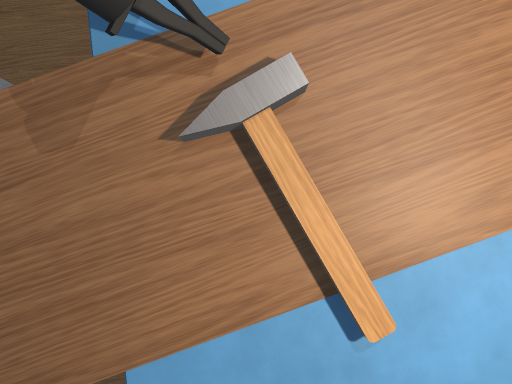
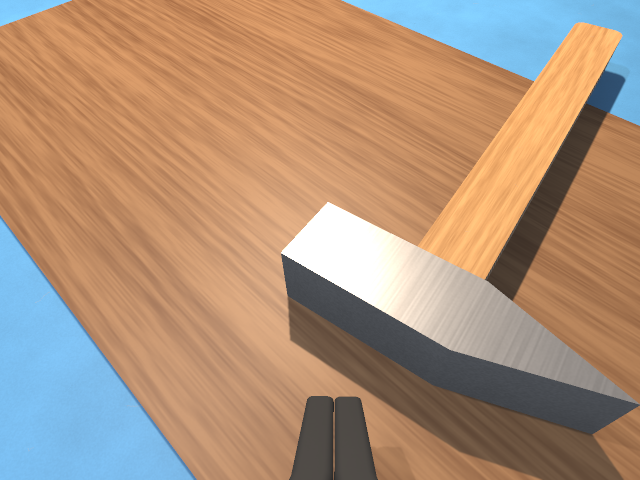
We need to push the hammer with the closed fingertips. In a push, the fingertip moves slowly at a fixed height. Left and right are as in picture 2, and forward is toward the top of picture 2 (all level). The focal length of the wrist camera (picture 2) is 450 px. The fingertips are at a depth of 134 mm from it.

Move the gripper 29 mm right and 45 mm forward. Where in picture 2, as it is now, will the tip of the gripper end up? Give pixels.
[413, 284]

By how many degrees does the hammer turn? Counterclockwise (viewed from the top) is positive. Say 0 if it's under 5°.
0

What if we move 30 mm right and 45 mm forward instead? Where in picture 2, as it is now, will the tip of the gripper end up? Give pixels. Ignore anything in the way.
[415, 283]

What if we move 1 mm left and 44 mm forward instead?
[328, 288]
